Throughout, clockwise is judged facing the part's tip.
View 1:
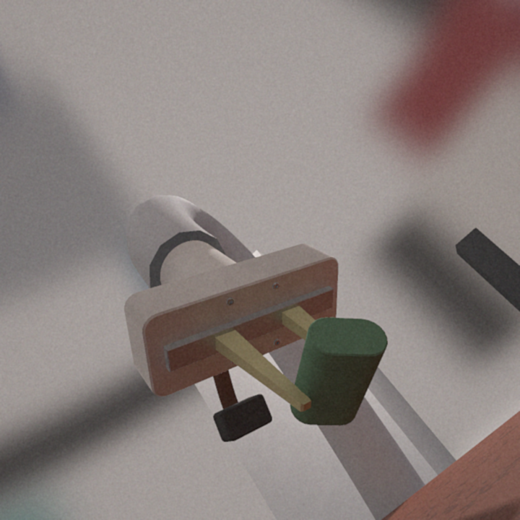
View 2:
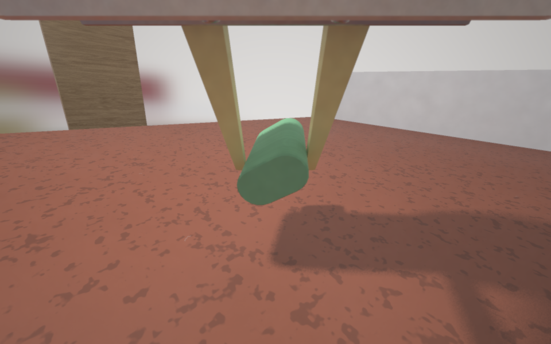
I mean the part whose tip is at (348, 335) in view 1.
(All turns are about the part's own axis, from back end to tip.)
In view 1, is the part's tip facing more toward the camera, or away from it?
toward

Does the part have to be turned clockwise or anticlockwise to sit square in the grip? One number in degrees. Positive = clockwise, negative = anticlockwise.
-31
